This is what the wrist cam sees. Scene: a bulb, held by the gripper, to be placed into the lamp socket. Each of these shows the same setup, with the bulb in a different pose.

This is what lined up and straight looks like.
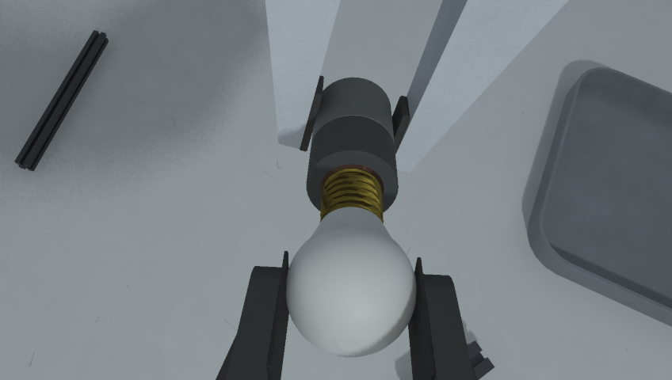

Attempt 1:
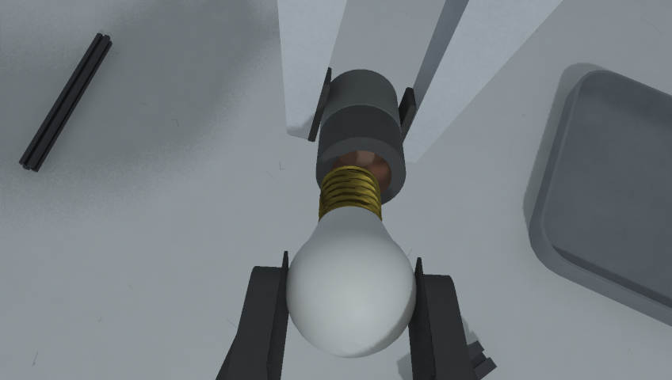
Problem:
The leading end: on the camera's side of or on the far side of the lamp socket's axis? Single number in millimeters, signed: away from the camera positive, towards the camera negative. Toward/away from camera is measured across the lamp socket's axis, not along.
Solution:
-0.1
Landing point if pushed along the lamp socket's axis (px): (350, 175)

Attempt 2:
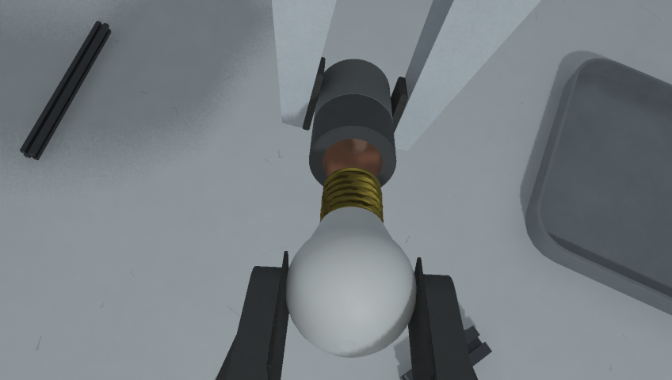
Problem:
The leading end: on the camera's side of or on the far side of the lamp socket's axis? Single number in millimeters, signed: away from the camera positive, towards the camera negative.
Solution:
0.3
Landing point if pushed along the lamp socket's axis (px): (352, 164)

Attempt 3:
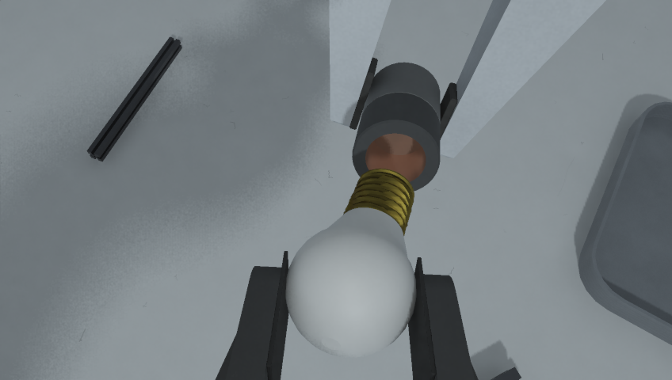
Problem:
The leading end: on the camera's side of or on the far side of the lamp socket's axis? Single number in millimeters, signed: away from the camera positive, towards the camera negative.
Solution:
1.4
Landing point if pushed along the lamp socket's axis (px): (389, 164)

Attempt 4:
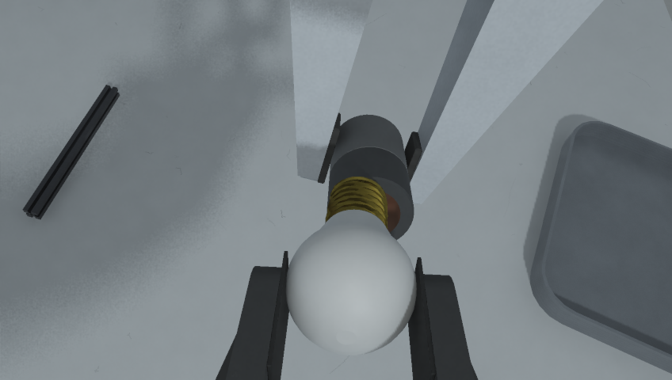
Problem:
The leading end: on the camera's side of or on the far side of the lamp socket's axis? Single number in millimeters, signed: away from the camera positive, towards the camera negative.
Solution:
-5.3
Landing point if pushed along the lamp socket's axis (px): (358, 194)

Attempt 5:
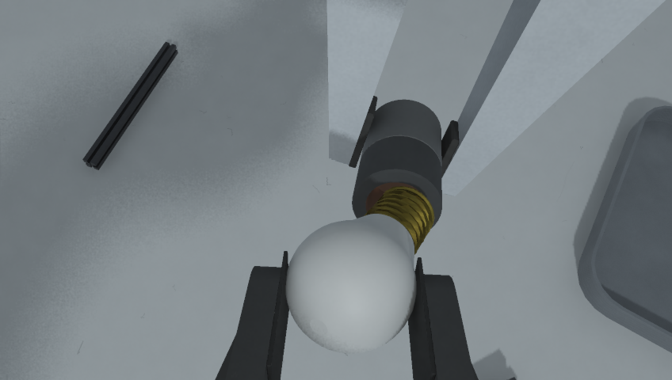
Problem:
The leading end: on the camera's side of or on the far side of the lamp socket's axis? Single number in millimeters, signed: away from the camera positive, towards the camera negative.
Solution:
-1.2
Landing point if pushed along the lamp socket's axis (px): (407, 203)

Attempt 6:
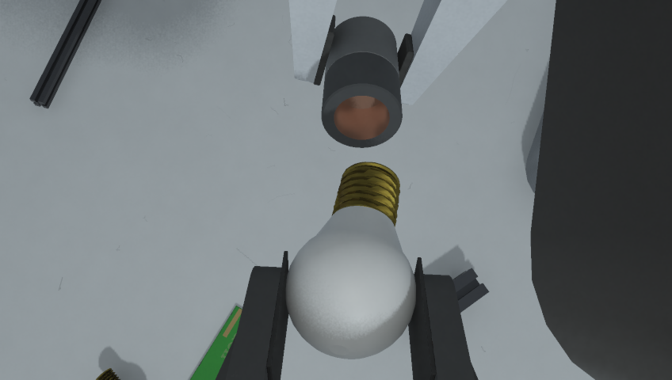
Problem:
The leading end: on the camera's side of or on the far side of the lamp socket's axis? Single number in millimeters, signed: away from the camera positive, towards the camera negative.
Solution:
-1.5
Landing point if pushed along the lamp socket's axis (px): (369, 113)

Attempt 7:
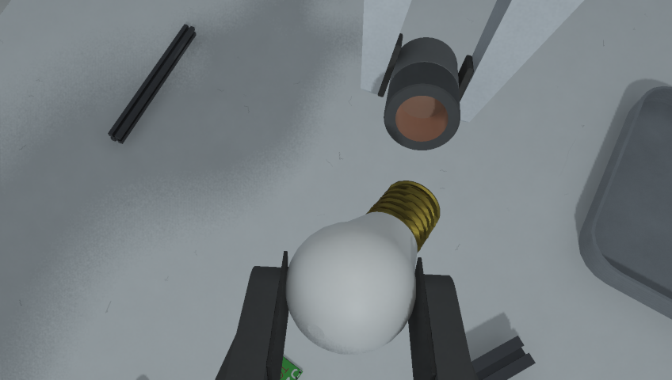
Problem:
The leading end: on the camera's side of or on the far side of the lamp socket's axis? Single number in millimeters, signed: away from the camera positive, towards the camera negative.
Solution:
1.4
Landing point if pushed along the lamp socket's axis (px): (418, 124)
